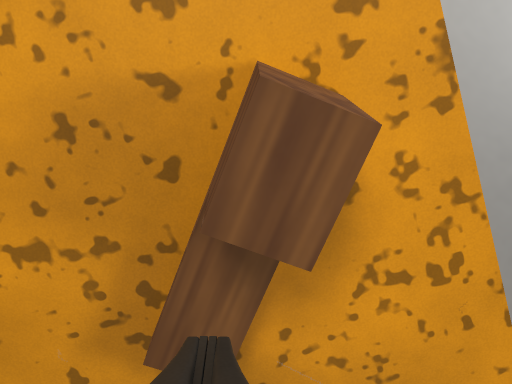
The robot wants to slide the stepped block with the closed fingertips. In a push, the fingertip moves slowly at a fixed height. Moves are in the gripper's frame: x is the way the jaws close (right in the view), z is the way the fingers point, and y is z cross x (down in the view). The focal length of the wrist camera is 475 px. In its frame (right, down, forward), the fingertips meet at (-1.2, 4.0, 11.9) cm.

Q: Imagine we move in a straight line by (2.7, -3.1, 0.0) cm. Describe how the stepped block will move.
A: It slides, and turns counterclockwise by about 15° (seen from above).
